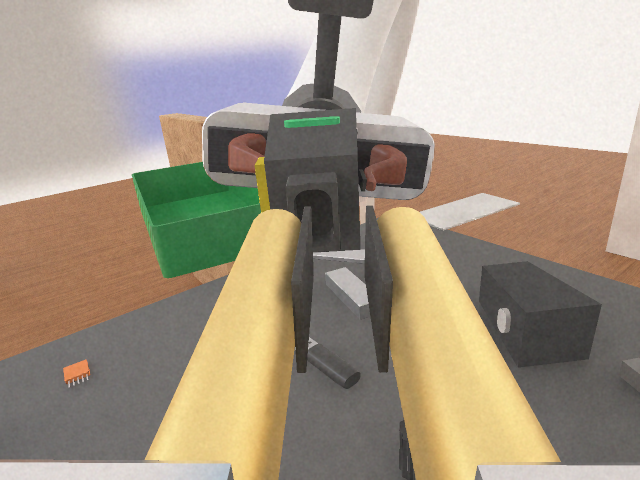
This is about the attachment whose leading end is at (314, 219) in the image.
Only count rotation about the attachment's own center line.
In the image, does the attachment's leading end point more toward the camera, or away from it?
Toward
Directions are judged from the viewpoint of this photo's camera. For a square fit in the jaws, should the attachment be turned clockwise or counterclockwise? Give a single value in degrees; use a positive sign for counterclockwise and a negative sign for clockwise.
-9
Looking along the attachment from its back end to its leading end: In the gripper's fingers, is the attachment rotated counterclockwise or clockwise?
Clockwise
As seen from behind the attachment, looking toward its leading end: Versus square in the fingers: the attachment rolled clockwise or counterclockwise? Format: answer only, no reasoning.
Clockwise
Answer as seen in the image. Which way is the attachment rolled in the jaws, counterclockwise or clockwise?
Counterclockwise
